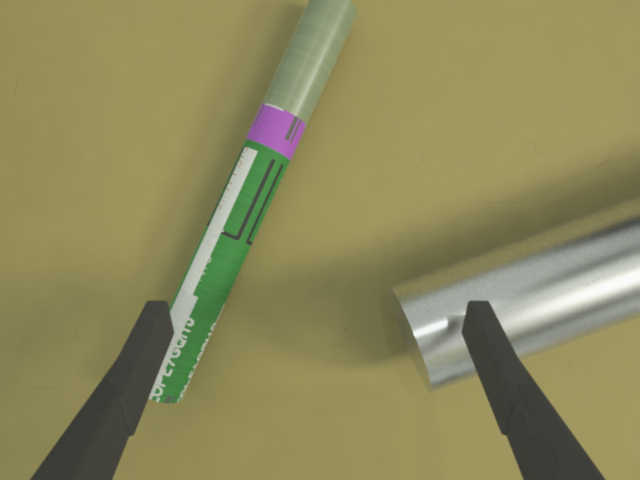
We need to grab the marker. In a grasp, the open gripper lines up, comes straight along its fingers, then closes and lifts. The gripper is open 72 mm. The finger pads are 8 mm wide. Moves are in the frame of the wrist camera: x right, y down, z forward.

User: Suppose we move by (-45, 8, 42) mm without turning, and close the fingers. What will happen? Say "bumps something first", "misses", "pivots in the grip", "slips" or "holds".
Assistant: holds
